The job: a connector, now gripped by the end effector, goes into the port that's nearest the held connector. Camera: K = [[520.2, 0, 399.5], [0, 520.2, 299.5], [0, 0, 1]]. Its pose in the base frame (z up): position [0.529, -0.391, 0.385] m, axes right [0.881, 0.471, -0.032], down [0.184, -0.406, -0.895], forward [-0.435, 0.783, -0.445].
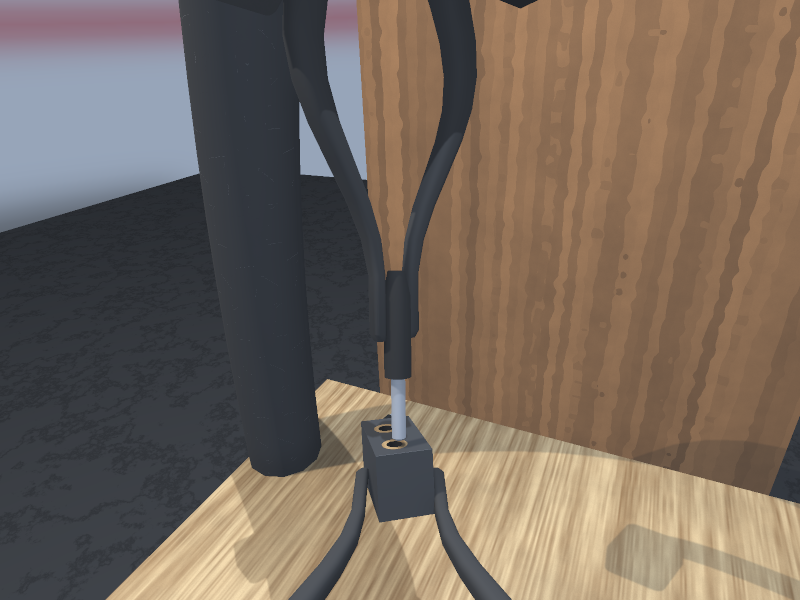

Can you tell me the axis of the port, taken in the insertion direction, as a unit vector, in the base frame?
[0.18, -0.30, -0.94]
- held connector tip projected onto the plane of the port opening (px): (399, 446)
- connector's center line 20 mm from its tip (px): (397, 369)
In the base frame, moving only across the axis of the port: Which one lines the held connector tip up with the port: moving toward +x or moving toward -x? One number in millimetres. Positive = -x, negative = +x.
2.1
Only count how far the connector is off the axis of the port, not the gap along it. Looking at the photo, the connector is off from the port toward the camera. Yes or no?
Yes
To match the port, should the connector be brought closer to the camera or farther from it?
Farther
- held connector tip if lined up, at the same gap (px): (394, 436)
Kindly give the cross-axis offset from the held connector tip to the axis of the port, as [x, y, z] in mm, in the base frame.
[-2.1, 0.9, -0.7]
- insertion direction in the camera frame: [0.05, 0.99, 0.11]
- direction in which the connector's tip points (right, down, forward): [0.02, 1.00, 0.09]
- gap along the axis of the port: 2.2 mm
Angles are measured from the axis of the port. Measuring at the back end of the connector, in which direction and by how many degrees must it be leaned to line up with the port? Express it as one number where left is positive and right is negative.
+2°
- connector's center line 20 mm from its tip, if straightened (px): (395, 369)
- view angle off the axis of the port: 68°
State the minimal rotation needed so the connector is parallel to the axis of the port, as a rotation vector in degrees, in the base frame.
[2, -1, 1]
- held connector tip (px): (399, 439)
